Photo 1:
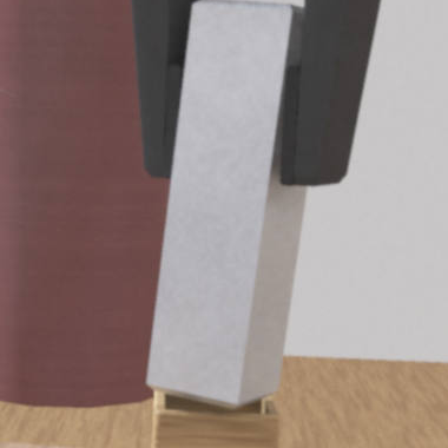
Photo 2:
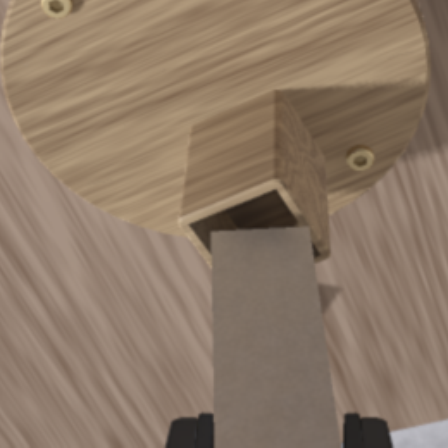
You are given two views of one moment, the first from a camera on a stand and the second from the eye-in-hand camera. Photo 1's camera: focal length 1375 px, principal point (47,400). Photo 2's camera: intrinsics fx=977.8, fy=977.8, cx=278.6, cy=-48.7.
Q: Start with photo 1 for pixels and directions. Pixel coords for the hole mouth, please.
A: (215,400)

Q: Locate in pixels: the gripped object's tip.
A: (212,393)

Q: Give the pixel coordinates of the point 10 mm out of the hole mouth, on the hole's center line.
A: (218,341)

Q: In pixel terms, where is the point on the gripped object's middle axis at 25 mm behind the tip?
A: (232,242)

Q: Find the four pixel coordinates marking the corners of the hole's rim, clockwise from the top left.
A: (164,388), (262,391), (270,413), (164,409)

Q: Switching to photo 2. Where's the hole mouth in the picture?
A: (255,239)

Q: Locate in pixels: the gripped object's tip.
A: (260,261)

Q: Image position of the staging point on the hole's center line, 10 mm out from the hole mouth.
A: (253,285)

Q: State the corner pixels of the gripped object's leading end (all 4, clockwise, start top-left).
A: (218,231), (301,227), (300,289), (220,294)

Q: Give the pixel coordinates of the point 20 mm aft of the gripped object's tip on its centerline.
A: (267,356)

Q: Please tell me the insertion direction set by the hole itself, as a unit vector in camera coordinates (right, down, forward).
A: [0.00, -0.47, 0.88]

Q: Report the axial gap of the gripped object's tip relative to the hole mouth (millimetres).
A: 2 mm

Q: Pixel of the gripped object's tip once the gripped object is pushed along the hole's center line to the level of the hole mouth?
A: (260,253)

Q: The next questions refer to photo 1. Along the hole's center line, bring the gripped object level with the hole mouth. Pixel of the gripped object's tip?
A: (211,404)

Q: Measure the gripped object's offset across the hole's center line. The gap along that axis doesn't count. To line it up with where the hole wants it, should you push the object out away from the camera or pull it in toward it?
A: Push out

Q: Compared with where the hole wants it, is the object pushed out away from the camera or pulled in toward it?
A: Pulled in

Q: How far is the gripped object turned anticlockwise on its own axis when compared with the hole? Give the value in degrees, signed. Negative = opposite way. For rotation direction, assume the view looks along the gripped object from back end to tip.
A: -28

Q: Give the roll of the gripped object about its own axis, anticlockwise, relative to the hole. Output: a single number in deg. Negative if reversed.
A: -28

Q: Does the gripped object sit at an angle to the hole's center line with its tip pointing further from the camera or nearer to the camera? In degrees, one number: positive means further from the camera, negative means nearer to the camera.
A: 0

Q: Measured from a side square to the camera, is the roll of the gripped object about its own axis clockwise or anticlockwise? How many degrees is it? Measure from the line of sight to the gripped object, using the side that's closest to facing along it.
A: Clockwise, 24 deg

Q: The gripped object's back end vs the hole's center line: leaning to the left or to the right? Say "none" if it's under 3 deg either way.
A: Right

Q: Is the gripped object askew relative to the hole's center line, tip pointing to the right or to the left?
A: Left

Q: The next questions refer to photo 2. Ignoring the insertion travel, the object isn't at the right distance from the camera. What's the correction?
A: Bring it closer to the camera.

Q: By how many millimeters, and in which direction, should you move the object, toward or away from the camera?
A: 3 mm toward the camera

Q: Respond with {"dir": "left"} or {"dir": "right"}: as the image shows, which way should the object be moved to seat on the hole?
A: {"dir": "left"}

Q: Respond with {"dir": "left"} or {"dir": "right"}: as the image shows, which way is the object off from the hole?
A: {"dir": "right"}
